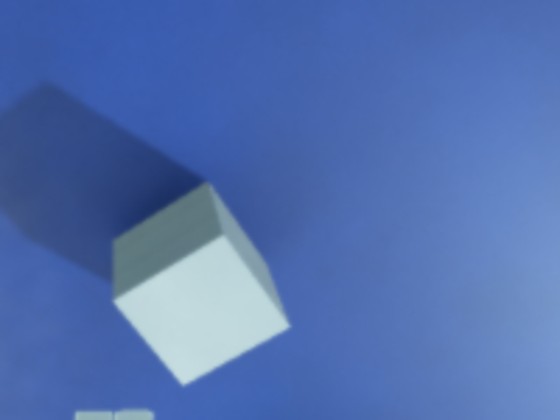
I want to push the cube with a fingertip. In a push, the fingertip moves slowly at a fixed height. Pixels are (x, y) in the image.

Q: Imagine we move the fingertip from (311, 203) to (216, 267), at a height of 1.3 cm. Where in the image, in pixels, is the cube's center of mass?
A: (195, 281)

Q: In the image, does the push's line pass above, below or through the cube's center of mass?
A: Through it

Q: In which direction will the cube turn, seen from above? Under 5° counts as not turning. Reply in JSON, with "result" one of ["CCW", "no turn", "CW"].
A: {"result": "no turn"}
